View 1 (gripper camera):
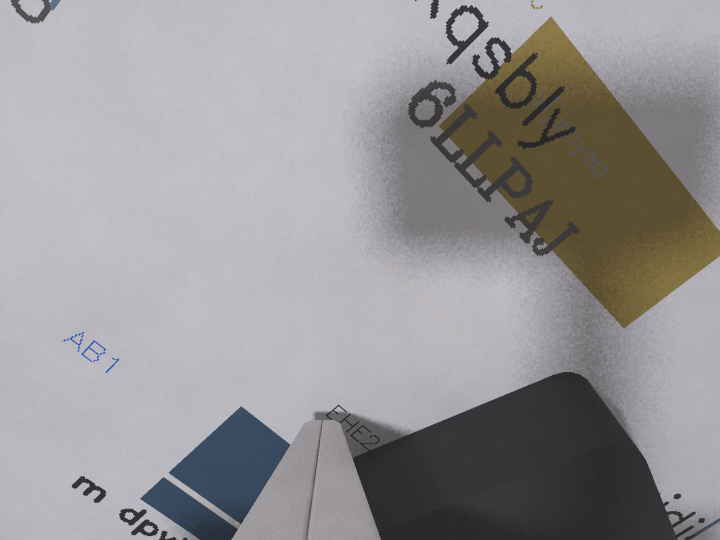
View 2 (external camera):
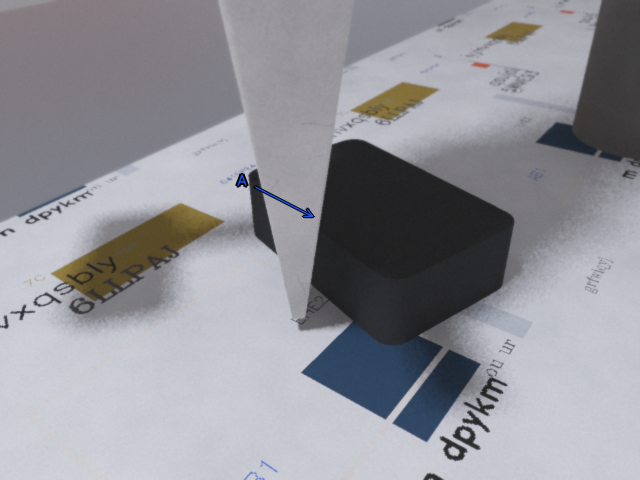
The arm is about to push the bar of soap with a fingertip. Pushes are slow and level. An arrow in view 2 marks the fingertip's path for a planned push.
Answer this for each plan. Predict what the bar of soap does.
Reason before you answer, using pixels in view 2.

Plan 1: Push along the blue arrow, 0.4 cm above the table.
Center of mass: [370, 225]
Path: [255, 187] to [312, 216]
The line of the push goes through the center of mass.
That leaves almost no lever to turn it.
Answer: It slides along with almost no turn.
